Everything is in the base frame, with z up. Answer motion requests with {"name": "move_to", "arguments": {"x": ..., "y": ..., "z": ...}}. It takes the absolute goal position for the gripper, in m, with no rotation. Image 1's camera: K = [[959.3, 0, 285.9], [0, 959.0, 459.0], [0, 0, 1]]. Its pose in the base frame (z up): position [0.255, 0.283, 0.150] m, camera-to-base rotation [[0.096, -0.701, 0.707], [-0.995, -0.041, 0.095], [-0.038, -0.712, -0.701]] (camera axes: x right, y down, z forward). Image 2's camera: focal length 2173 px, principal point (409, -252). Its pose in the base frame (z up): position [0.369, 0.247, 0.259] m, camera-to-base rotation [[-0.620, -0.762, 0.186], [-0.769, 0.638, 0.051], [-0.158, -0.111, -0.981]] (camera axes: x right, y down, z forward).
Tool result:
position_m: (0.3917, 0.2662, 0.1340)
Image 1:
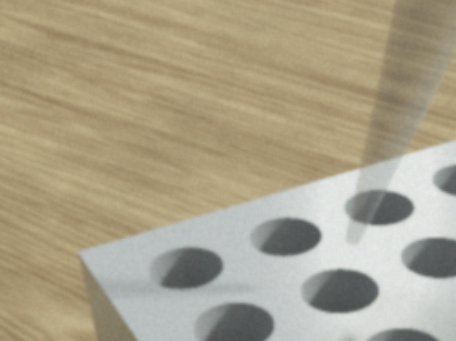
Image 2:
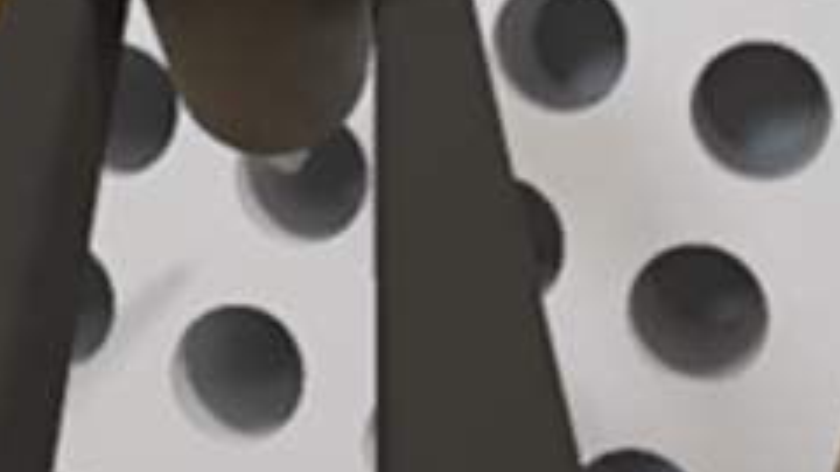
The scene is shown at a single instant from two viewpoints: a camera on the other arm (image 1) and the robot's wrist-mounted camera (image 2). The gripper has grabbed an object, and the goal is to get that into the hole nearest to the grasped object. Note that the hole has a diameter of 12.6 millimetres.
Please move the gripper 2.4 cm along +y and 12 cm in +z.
{"name": "move_to", "arguments": {"x": 0.3917, "y": 0.2902, "z": 0.2540}}
